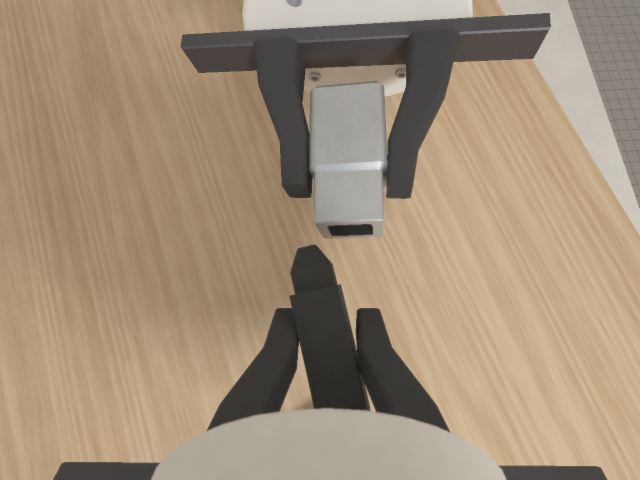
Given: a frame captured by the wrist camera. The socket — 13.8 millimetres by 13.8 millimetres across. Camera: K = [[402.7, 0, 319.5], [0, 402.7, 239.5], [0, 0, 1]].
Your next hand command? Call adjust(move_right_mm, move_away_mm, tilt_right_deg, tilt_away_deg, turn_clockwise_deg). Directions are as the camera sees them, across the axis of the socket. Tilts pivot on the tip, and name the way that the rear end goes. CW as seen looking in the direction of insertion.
adjust(14.3, -10.6, -13, -6, -2)
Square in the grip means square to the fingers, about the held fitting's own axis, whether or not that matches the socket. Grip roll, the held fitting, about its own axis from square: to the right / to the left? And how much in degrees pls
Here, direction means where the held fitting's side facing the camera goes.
5° left
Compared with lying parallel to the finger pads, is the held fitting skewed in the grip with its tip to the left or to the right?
left
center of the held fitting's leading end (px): (307, 247)
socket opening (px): (350, 230)
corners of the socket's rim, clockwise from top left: (326, 225), (372, 223), (373, 234), (331, 236)
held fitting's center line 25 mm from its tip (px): (324, 319)
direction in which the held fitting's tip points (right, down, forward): [-0.23, -0.97, 0.13]
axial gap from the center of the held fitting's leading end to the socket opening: 3 mm
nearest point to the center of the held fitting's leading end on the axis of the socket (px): (351, 239)
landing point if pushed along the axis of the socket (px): (307, 238)
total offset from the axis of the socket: 18 mm
